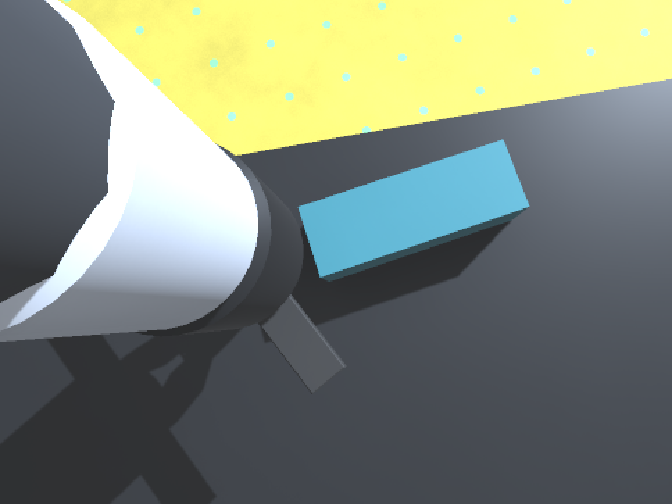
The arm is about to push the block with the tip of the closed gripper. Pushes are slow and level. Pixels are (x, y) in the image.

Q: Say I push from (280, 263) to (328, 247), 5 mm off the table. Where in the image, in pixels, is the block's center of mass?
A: (412, 213)

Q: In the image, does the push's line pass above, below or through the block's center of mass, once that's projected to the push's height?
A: Through it

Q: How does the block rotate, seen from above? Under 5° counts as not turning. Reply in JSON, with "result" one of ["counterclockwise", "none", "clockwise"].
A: {"result": "none"}
